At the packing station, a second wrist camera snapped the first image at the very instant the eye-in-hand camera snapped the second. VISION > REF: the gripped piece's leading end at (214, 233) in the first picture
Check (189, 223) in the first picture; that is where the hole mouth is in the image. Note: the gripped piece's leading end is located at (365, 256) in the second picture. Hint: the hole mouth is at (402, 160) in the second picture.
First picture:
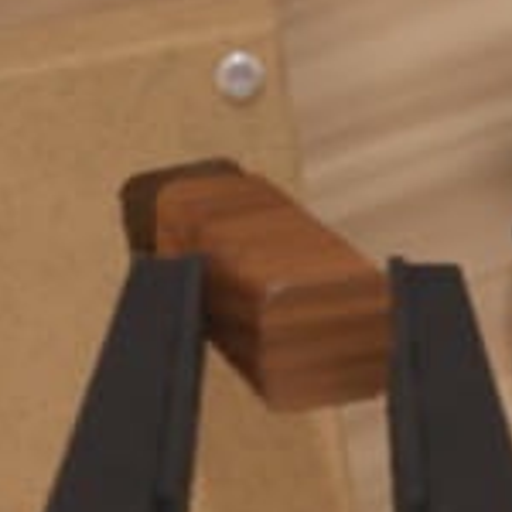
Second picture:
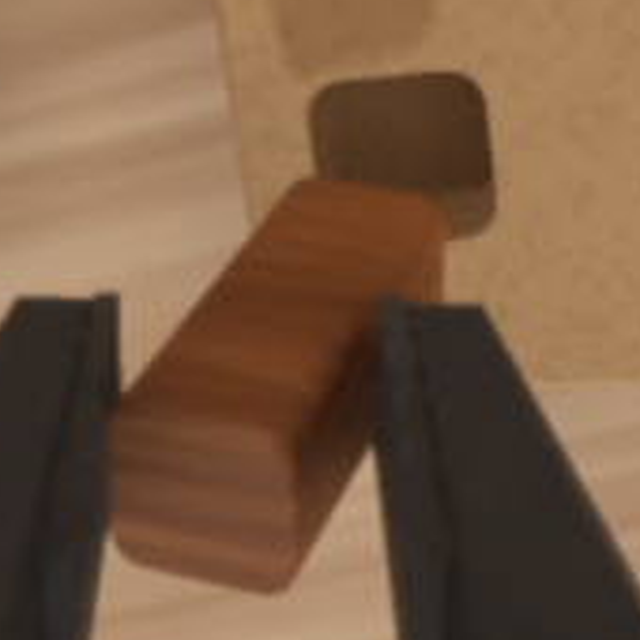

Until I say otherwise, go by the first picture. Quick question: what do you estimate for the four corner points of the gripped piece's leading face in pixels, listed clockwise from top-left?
(158, 186), (265, 173), (267, 278), (162, 292)

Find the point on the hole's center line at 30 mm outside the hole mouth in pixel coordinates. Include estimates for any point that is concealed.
(215, 344)

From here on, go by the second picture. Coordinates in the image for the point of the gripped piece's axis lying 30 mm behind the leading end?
(224, 465)

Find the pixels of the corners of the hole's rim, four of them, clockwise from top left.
(301, 83), (482, 66), (501, 236), (326, 250)

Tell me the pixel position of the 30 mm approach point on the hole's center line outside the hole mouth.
(364, 311)

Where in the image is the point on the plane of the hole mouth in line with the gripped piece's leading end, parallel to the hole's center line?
(380, 202)

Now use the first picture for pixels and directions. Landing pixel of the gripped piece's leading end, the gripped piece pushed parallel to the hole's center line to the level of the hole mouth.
(204, 192)

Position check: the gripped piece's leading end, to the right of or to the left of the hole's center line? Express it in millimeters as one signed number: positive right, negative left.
2

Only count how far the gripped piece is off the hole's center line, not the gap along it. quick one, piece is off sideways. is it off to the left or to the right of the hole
to the right

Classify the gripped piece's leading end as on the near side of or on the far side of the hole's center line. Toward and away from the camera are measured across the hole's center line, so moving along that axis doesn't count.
Near side

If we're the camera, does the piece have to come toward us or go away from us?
away from us

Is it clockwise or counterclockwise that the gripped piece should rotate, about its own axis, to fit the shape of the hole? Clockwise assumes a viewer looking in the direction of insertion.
Counterclockwise

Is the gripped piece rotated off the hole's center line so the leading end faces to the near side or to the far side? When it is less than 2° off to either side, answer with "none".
Far side

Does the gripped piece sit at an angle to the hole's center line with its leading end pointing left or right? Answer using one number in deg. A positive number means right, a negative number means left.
-13

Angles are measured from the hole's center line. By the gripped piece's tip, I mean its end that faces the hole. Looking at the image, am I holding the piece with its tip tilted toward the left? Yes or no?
Yes
